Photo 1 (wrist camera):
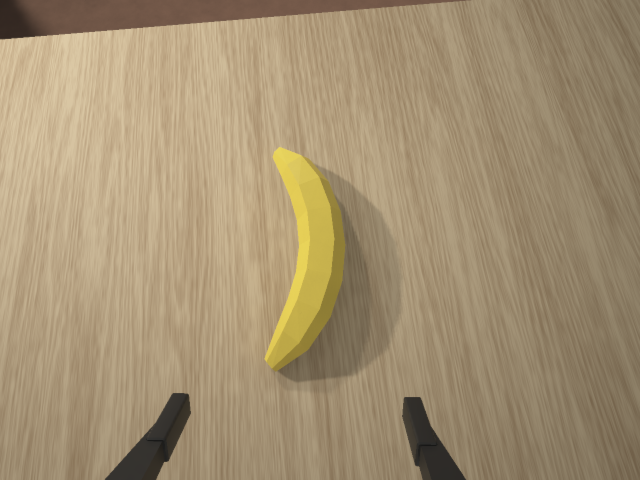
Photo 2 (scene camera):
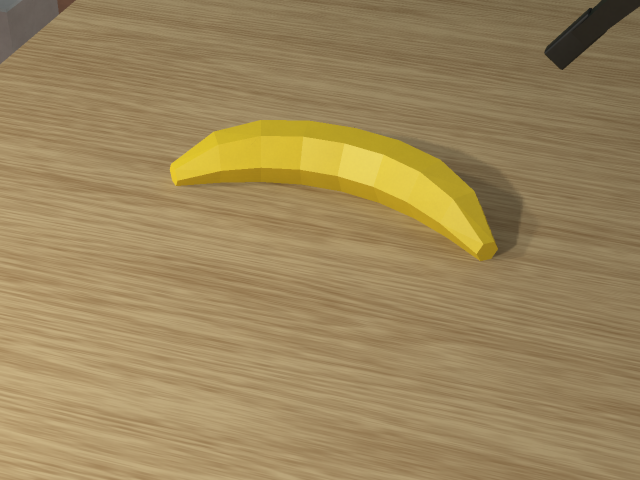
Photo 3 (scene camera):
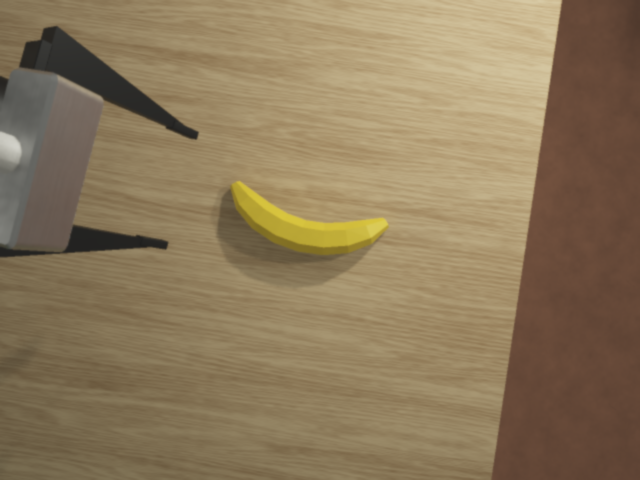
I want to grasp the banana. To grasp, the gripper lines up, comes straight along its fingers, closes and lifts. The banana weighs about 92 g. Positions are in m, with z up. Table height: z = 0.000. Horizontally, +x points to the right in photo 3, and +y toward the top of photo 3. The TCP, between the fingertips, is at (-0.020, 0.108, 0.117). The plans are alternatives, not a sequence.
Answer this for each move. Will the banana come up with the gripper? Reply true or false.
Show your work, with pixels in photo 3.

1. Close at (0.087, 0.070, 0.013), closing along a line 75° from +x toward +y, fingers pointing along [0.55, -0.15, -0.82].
Open fingertips: (305, 277) and (326, 200)
Their height above the table: 0.013 m
Way in: clear.
The fingers overlap it by 0.022 m from their tips.
Width at the pads: 0.033 m
Once gripped, the pads press on it about 10° from head-on.
Weight: about 92 g
Center of mass: (303, 227)
The pads can hold that.
Answer: true

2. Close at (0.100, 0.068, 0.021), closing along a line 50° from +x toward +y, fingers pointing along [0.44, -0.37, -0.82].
Open fingertips: (302, 272) and (354, 209)
Their height above the table: 0.021 m
Way in: clear.
The fingers overlap it by 0.012 m from their tips.
They meet a corner or a slope.
That's too steep for friction to hold.
Answer: false

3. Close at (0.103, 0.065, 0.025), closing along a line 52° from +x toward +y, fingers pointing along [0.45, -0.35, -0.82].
Open fingertips: (306, 276) and (356, 211)
Their height above the table: 0.025 m
Way in: clear.
The fingers overlap it by 0.006 m from their tips.
They meet a corner or a slope.
That's too steep for friction to hold.
Answer: false
